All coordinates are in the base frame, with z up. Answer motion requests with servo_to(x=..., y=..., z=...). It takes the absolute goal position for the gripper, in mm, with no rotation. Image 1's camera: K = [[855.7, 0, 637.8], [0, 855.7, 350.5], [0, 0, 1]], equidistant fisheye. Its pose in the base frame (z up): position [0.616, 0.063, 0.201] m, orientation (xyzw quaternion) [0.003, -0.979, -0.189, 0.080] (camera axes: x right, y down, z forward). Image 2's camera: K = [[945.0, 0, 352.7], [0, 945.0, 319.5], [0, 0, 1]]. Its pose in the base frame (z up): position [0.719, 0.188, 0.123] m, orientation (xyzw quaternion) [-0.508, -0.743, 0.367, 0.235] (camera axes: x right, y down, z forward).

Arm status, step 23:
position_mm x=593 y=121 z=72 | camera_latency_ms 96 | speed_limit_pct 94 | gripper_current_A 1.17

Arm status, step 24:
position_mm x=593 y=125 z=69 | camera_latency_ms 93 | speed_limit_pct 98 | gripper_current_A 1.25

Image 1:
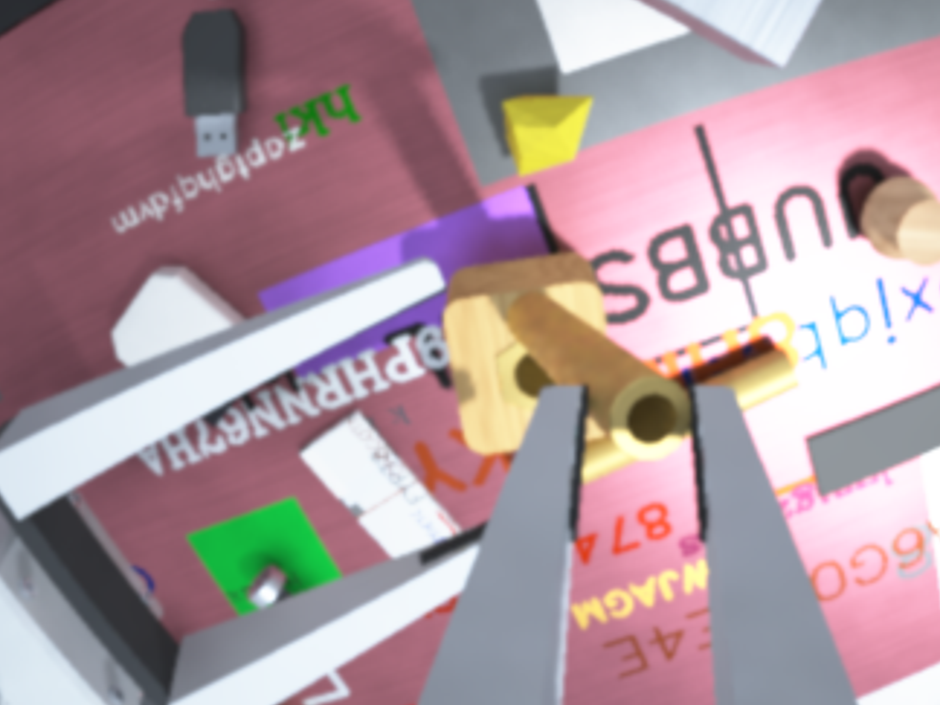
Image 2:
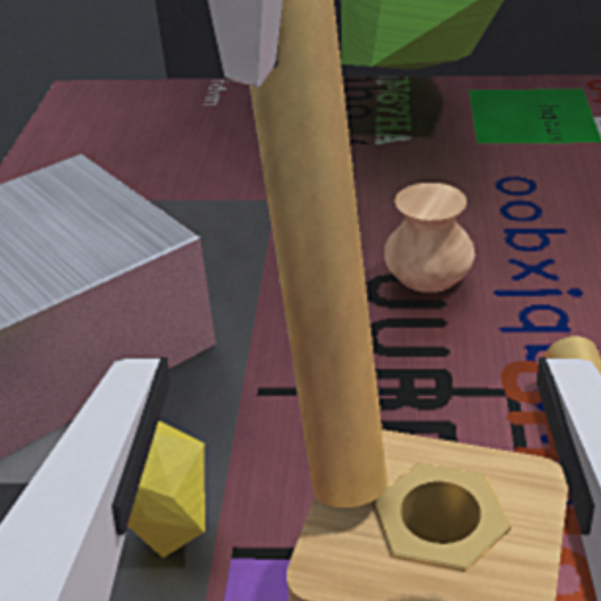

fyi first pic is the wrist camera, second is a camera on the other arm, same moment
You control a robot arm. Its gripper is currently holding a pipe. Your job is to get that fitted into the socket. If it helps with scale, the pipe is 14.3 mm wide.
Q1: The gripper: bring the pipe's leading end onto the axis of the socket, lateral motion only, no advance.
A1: servo_to(x=591, y=142, z=69)
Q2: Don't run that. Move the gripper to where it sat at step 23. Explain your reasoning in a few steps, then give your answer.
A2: Now at x=593 y=125 z=69
Move by x=0 y=-4 z=3
x: 593 + 0 = 593
y: 125 - 4 = 121
z: 69 + 3 = 72
=> servo_to(x=593, y=121, z=72)
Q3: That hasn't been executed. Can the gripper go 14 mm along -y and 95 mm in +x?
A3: servo_to(x=688, y=111, z=69)
